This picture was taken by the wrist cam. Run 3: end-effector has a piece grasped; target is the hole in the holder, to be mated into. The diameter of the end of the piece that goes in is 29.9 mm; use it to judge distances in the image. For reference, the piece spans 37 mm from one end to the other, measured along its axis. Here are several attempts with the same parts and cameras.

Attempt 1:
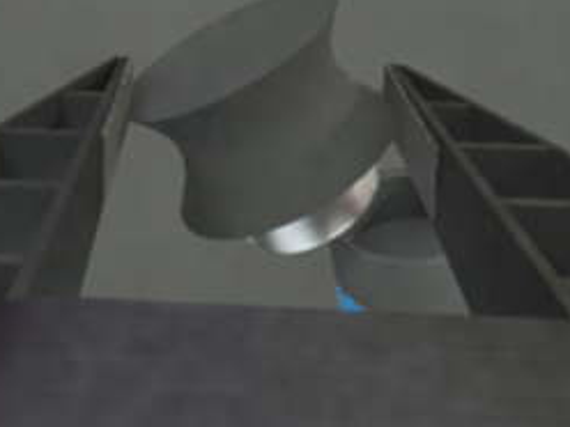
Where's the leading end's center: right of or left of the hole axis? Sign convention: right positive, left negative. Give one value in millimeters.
-19.6

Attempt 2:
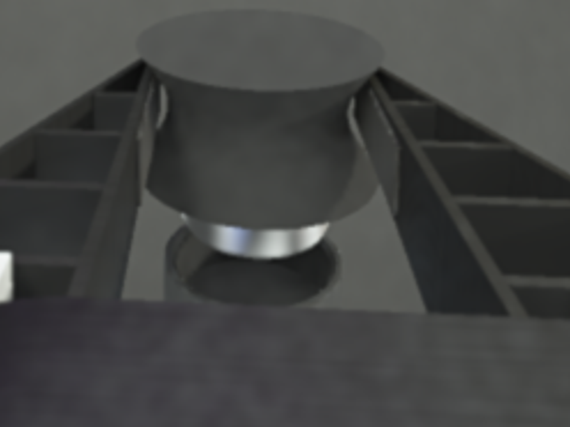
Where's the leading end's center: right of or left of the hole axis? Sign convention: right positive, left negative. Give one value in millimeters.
0.2
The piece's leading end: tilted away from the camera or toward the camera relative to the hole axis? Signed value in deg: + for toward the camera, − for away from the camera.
0

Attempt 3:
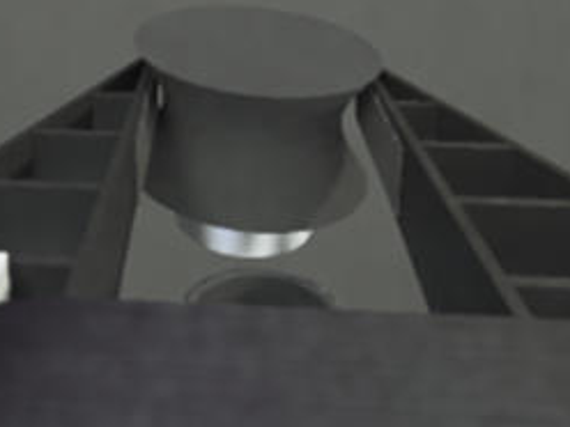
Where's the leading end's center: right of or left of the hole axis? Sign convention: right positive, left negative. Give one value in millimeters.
-4.9
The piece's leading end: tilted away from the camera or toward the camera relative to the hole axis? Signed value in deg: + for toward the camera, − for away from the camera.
-2
